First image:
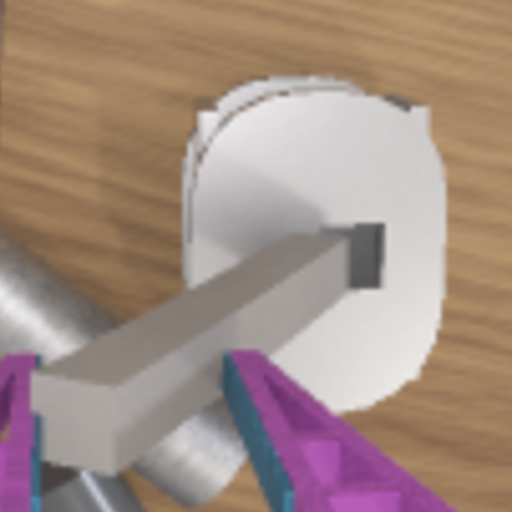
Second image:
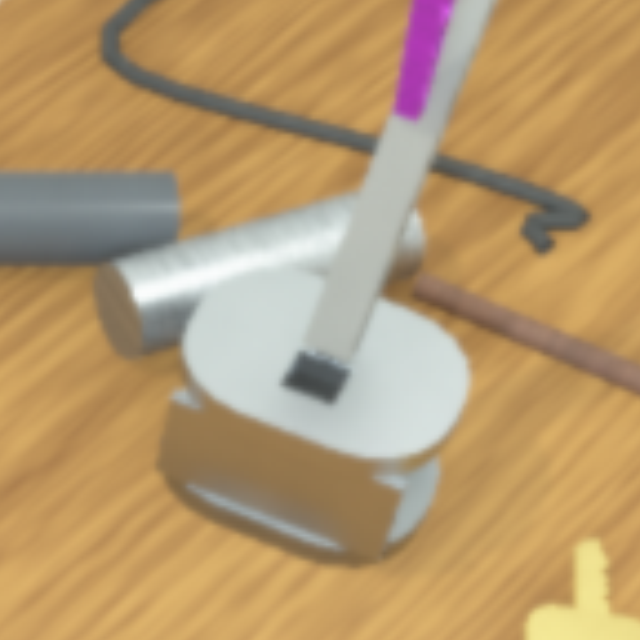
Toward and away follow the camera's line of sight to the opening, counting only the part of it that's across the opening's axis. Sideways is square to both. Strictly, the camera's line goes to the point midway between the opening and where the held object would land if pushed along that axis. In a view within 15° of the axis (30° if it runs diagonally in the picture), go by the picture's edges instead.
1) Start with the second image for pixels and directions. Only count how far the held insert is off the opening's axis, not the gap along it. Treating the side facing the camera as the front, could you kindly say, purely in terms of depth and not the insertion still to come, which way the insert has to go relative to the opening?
Toward the front
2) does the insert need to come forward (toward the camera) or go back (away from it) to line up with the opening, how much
forward, 6.1 mm
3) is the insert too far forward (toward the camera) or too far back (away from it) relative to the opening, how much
too far back, 6.1 mm
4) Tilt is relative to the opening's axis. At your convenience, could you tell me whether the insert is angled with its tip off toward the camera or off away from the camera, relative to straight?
Toward
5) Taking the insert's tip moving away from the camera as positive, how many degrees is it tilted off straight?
-26°
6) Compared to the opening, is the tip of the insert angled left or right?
Left.
